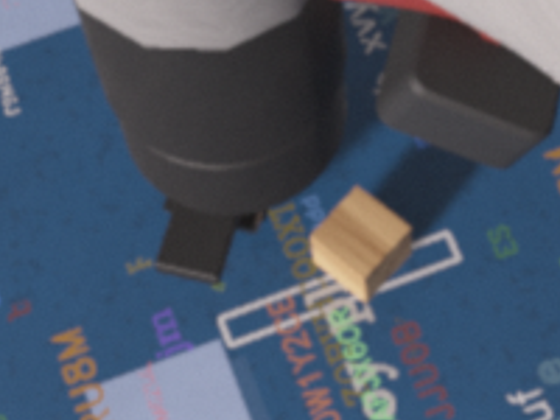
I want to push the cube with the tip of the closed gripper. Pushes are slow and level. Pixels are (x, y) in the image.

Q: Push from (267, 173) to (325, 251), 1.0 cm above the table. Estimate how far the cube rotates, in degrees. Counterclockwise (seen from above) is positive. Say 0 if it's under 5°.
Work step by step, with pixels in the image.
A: In the image, it goes mostly down.
The center of mass is at (361, 245).
The push's line passes left of the center of mass.
Pushing down, left of the center of mass, turns it counterclockwise.
Answer: 26
